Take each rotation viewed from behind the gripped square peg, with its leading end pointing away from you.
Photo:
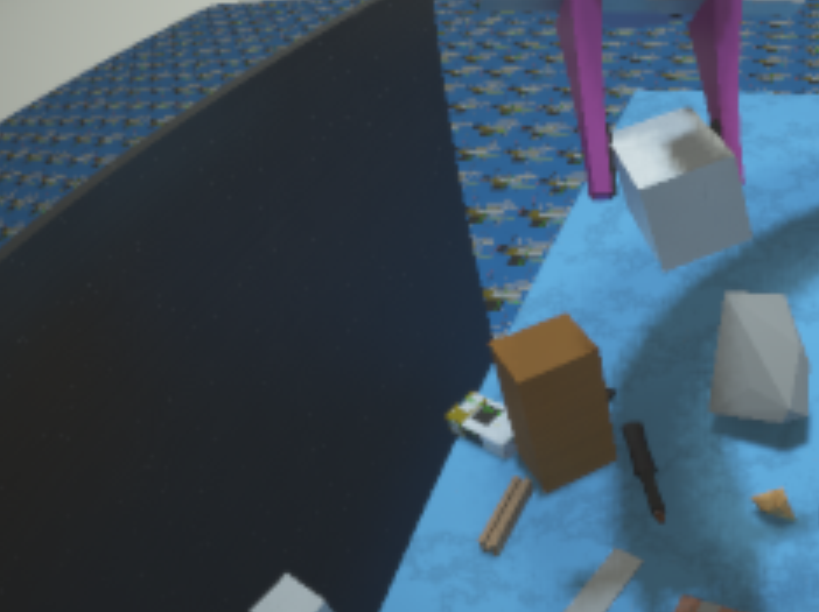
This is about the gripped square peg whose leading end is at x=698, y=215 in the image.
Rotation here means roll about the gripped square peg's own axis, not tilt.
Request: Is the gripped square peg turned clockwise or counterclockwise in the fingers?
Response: Clockwise
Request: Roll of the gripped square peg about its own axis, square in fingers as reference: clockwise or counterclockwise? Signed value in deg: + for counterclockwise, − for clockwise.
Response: -18
